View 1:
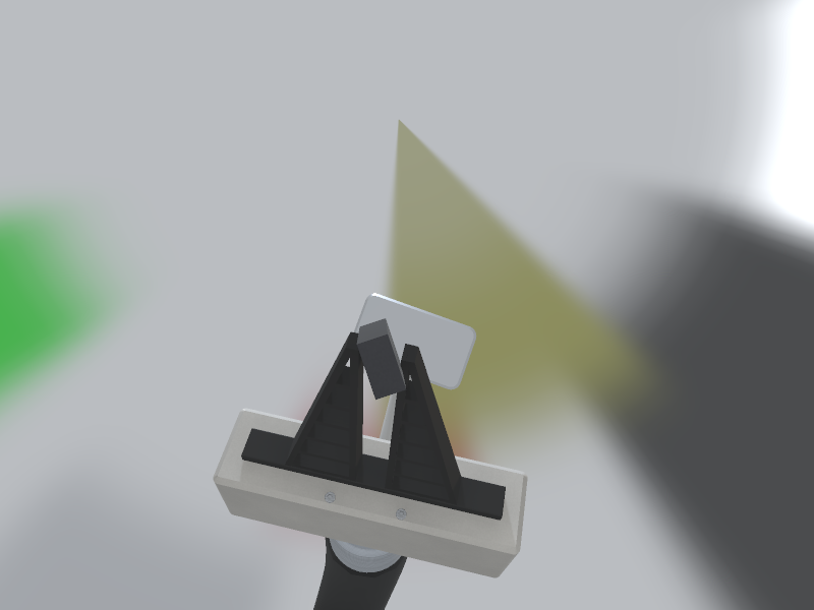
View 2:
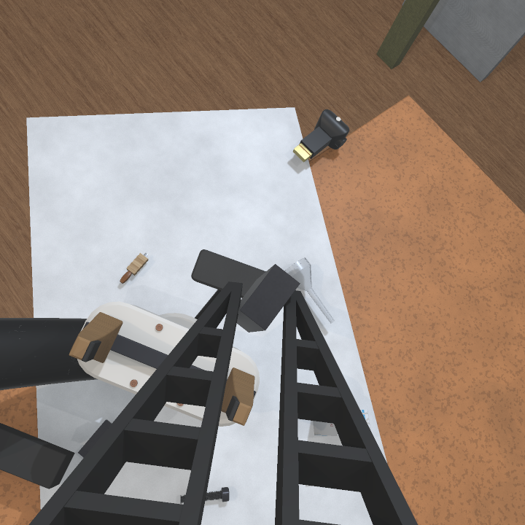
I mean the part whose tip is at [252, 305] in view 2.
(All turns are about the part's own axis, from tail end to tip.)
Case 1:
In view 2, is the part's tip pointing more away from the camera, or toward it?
Away
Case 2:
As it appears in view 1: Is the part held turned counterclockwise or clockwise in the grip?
Counterclockwise
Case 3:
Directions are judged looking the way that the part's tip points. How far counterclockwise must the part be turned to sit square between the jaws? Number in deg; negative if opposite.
+29.7
